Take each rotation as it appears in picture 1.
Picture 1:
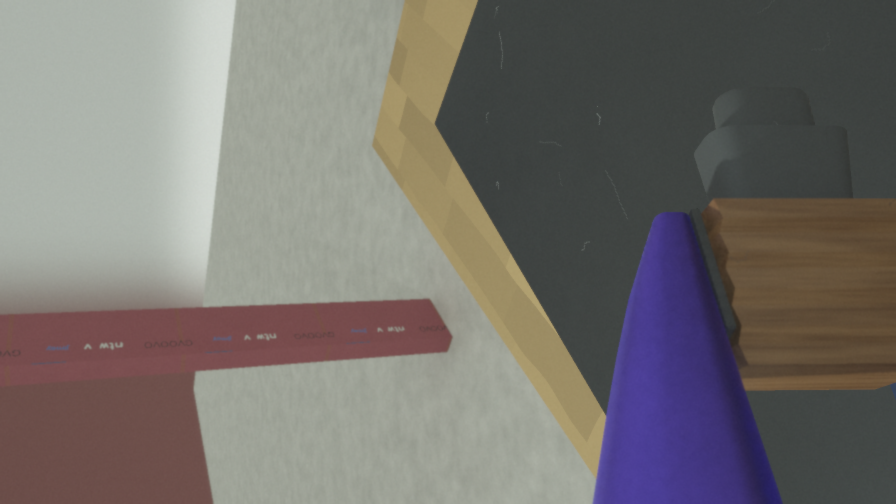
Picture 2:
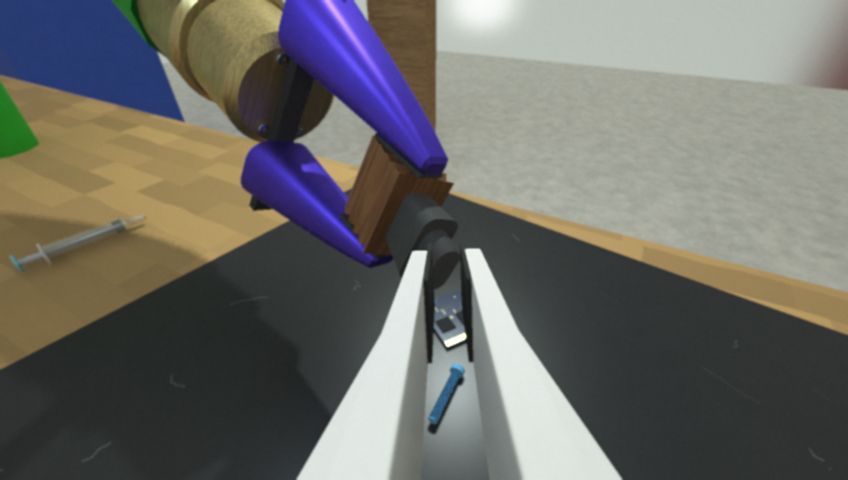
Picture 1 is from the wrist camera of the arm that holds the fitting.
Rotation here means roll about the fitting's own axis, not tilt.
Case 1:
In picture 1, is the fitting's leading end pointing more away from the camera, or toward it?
Away
